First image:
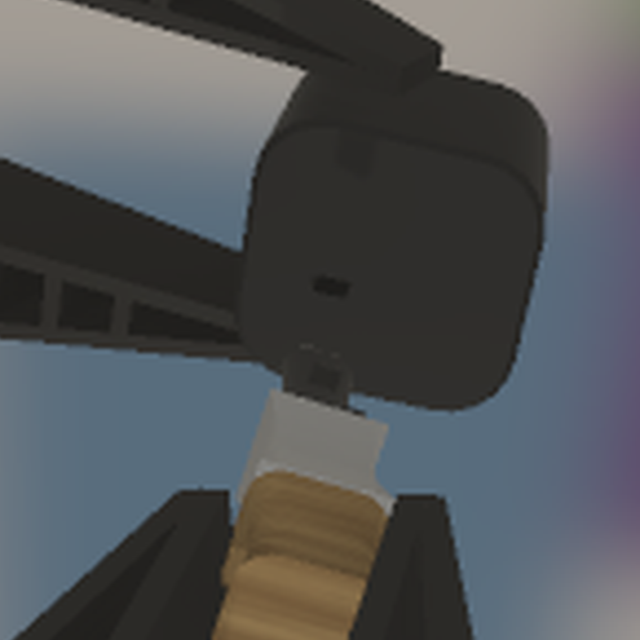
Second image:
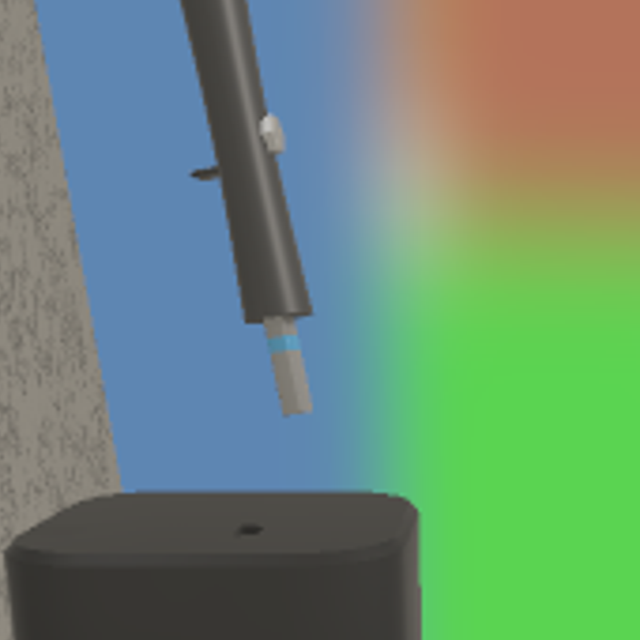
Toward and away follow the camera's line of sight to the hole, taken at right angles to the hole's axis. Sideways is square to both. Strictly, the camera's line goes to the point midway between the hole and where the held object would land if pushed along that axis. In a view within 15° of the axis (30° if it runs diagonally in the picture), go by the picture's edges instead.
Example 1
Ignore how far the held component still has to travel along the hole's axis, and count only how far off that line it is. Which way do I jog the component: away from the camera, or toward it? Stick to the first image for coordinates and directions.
toward

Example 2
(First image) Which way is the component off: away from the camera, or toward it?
away

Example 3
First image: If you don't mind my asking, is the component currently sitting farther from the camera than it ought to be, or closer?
farther

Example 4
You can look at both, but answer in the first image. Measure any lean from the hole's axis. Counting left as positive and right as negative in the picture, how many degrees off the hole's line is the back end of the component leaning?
-3.8°

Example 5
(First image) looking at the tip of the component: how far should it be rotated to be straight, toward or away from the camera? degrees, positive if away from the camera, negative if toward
-10.6°

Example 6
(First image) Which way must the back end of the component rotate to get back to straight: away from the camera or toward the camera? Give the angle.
Away from the camera, 10.6°
